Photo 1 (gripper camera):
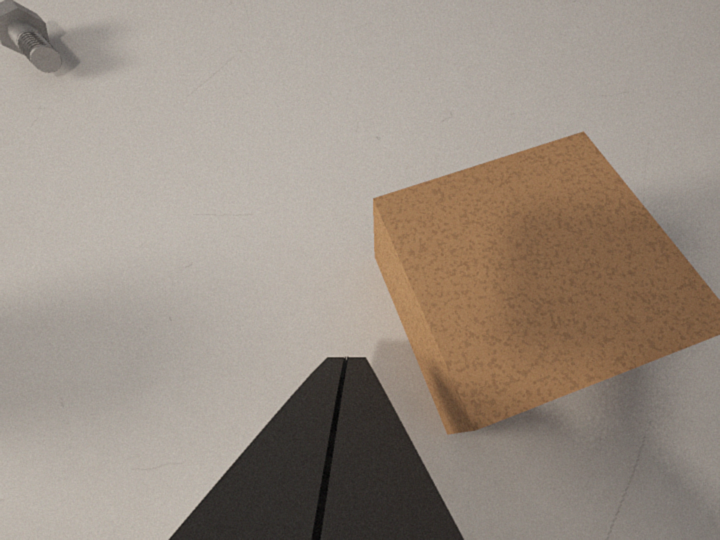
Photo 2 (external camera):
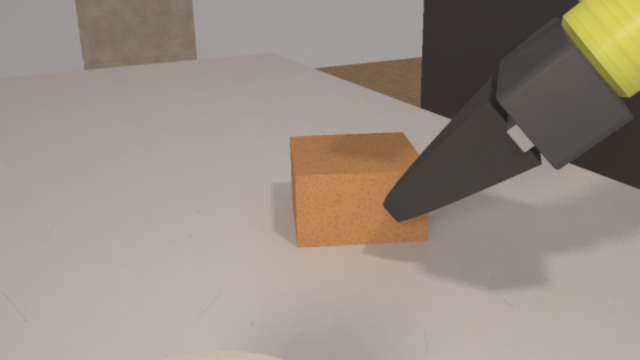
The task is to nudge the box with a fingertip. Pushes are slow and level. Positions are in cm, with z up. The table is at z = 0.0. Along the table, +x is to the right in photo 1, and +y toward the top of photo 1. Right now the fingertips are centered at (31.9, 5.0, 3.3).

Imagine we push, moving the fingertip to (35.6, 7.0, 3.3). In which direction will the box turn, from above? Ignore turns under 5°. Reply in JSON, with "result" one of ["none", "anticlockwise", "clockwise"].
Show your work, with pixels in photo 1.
The push goes from (347, 372) to (458, 310).
In photo 1, it goes mostly right.
The center of mass is at (515, 283). Projected to the push's height, it's at (524, 272).
The push's line passes through the center of mass.
Pushing right, through the center of mass, slides it with almost no turn.
Answer: {"result": "none"}
